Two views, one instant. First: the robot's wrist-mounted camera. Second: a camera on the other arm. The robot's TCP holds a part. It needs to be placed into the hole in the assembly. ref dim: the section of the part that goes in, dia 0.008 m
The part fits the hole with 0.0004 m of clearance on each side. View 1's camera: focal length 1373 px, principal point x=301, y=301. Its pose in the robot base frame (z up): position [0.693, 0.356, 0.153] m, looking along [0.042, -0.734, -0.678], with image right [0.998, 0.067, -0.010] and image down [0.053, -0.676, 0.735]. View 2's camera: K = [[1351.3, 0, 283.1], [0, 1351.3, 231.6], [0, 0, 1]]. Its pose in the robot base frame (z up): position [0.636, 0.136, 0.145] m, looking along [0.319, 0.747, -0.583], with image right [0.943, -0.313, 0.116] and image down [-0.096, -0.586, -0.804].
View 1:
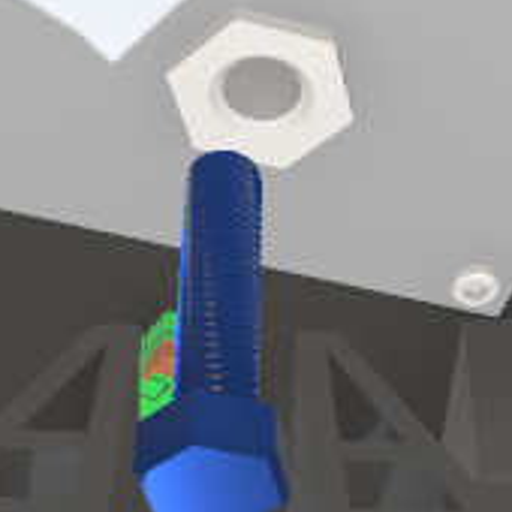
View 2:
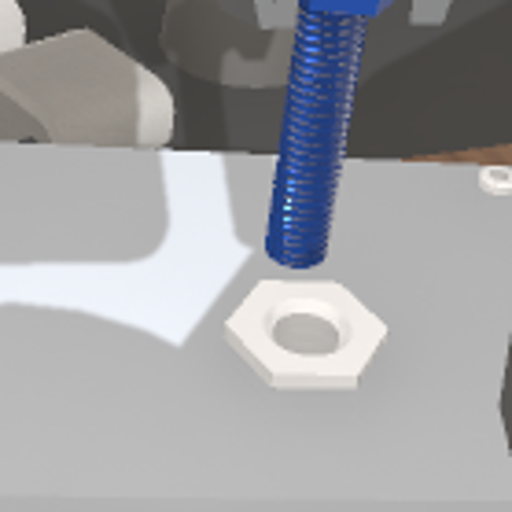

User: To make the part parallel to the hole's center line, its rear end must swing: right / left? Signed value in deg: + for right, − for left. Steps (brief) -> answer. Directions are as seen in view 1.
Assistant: Tip at x=224, y=177
30 mm back along its center line: x=215, y=395
If it were straight, that would be at x=208, y=402
The difference has a component of 6.9 px right
At about 11.18 px/mm, that's 6.9 / 11.18 = 0.6 mm
Its rear end leans asin(0.6 / 30) = 1° that way, so its tip points left
Final answer: -1

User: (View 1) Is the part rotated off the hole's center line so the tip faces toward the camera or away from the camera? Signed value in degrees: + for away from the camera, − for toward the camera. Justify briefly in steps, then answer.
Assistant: If it were straight, the part would be seen about 42° from end-on
It's seen about 40° from end-on
Its rear end leans 42 - 40 = 2° toward the camera, so its tip points away from the camera
Final answer: +2

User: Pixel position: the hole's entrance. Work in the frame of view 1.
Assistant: x=261, y=98

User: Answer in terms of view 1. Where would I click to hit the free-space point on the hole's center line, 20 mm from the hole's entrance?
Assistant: x=255, y=223

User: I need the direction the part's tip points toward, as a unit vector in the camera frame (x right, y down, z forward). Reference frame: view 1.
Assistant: [-0.01, -0.71, 0.70]

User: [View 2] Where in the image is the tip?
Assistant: x=295, y=251

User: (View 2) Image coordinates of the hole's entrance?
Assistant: x=307, y=326

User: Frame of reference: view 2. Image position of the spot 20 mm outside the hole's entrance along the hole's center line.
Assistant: x=328, y=200

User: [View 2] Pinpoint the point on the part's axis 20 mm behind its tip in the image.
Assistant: x=317, y=110

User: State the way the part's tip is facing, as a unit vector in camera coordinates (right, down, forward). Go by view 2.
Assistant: [-0.13, 0.82, 0.55]

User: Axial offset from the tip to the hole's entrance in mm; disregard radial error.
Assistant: 12.9 mm

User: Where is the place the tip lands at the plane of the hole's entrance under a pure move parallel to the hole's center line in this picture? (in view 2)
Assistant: x=283, y=331

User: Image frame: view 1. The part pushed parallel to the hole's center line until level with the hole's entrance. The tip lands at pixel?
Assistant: x=229, y=98
